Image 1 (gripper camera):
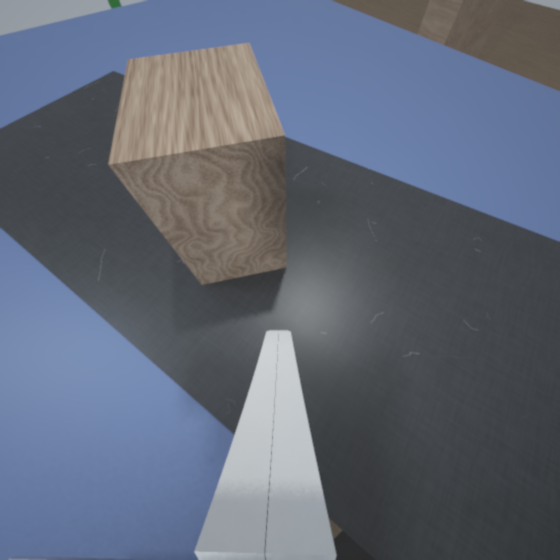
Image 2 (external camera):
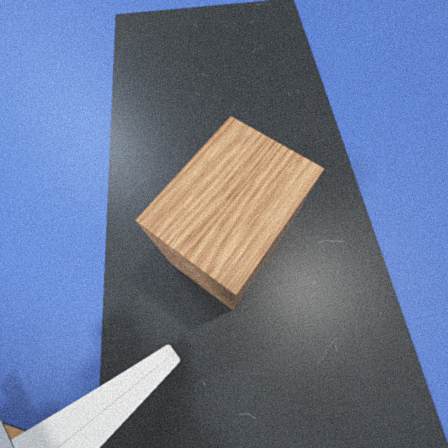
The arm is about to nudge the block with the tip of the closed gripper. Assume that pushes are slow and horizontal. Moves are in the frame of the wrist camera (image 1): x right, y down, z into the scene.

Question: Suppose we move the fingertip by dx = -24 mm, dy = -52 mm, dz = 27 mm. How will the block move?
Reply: It slides along with almost no turn.
